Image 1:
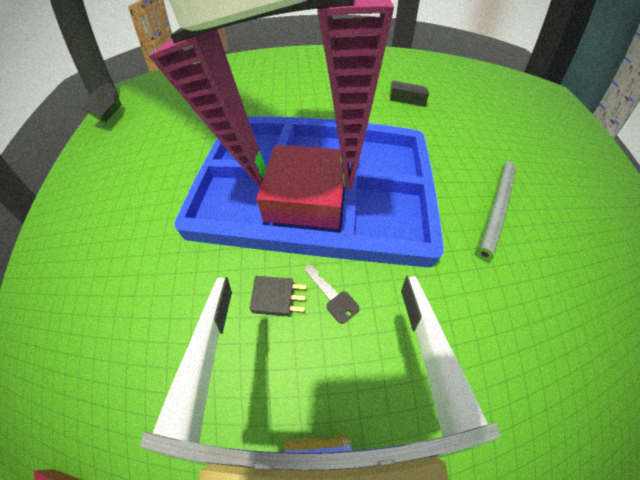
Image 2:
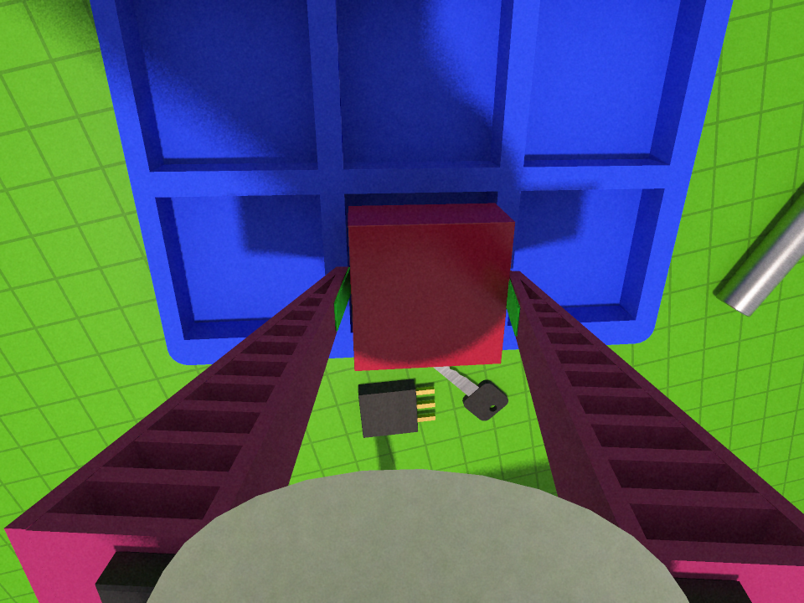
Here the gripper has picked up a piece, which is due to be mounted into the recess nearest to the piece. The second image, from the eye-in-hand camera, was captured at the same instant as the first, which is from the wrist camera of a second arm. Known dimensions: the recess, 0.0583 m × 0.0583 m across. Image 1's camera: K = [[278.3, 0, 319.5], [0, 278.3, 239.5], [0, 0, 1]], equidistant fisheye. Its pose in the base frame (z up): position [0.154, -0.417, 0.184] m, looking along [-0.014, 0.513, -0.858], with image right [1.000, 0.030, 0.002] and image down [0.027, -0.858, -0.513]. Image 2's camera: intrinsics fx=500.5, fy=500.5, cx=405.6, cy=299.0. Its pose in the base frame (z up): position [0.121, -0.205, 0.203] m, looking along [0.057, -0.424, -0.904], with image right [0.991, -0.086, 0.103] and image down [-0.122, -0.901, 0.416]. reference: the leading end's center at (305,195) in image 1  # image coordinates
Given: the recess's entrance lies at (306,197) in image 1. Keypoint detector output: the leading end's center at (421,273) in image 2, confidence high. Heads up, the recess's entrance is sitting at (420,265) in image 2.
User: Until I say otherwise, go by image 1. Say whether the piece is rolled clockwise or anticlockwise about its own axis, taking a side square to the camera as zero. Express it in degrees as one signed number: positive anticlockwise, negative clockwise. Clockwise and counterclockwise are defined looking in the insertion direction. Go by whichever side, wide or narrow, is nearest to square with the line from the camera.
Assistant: -12
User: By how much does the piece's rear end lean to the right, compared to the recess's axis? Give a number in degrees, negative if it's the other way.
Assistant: 0
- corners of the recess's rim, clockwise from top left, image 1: (278,169), (346,174), (341,233), (261,225)
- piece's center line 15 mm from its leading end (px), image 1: (304,182)
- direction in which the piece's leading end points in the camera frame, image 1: [0.00, 0.51, 0.86]
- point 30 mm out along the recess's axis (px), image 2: (432,296)
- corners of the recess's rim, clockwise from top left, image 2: (344,194), (498,191), (486,326), (350,332)
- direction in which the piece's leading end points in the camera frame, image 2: [-0.10, -0.42, 0.90]
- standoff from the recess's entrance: 4.7 mm
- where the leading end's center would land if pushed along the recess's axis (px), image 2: (419,268)
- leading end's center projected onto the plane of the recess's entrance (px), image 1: (305,199)
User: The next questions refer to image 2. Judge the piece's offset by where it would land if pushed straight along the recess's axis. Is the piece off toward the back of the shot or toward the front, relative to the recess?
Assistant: Toward the back
